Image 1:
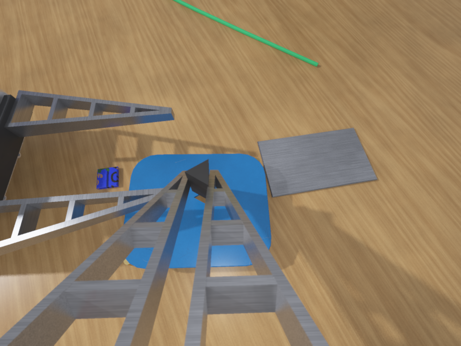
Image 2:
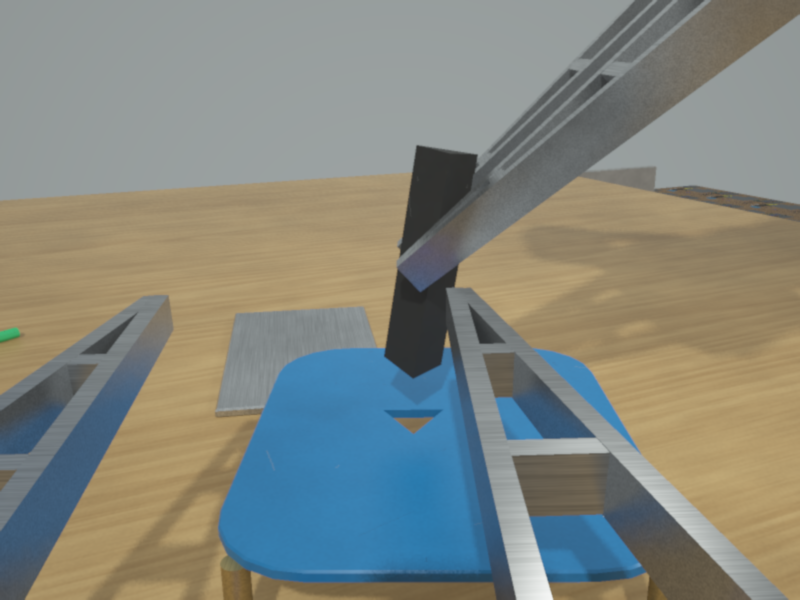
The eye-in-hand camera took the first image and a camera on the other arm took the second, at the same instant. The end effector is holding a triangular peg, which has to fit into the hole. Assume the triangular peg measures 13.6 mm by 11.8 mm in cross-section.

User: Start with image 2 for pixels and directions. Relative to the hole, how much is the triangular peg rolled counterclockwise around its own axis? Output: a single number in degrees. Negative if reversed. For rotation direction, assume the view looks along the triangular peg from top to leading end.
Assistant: 0
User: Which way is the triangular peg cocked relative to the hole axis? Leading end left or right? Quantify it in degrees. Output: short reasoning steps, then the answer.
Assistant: Leading end at (412, 366)
30 mm back along its center line: (433, 238)
If it were straight, that would be at (411, 238)
The difference has a component of 21.8 px right
At about 4.58 px/mm, that's 21.8 / 4.58 = 4.8 mm
Its top leans asin(4.8 / 30) = 9° that way, so its leading end points left
Answer: Left, 9°
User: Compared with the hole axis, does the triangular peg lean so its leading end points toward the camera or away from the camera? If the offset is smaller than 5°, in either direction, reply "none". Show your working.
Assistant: Leading end at (412, 366)
30 mm back along its center line: (433, 238)
If it were straight, that would be at (411, 238)
The difference has a component of 1.2 px away from the camera
At about 1.0 px/mm, that's 1.2 / 1.0 = 1.2 mm
Its top leans asin(1.2 / 30) = 2° that way, so its leading end points toward the camera
Answer: none
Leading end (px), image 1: (203, 190)
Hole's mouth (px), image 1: (205, 197)
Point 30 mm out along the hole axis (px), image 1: (202, 181)
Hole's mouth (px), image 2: (413, 417)
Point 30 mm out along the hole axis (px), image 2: (412, 295)
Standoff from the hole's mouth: 13.0 mm
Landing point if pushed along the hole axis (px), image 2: (413, 417)
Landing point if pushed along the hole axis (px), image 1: (204, 197)
